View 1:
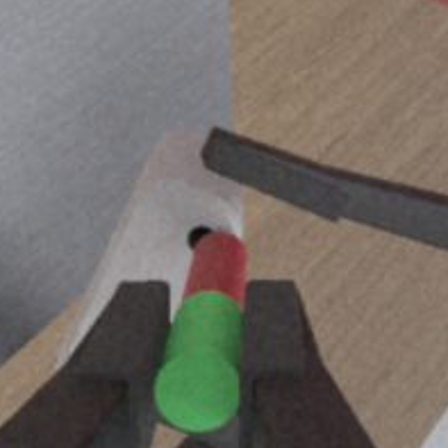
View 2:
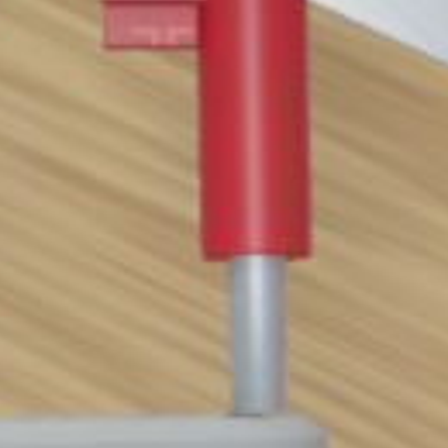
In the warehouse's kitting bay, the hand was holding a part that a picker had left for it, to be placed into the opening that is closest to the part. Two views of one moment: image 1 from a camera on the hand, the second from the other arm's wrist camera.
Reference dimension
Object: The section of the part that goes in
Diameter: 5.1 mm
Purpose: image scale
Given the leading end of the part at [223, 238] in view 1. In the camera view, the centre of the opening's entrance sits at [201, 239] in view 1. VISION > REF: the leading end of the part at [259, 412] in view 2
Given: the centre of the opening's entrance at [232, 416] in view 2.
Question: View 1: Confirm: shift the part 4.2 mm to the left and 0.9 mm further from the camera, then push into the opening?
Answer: Yes. It's already straight, so go ahead.
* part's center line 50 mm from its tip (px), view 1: [209, 326]
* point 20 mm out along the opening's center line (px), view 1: [197, 269]
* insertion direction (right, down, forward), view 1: [-0.12, -0.21, 0.97]
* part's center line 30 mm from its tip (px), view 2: [252, 65]
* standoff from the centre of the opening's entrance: 0.5 mm
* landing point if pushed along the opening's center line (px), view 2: [259, 417]
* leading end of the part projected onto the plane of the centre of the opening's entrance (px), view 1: [223, 237]
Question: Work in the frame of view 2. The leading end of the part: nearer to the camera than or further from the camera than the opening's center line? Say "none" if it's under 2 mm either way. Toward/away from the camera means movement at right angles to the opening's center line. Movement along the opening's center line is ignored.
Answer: nearer
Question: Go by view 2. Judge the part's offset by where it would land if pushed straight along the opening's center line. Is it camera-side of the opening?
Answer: Yes.
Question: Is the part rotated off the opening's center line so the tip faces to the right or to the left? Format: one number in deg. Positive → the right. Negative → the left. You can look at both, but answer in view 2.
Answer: 0
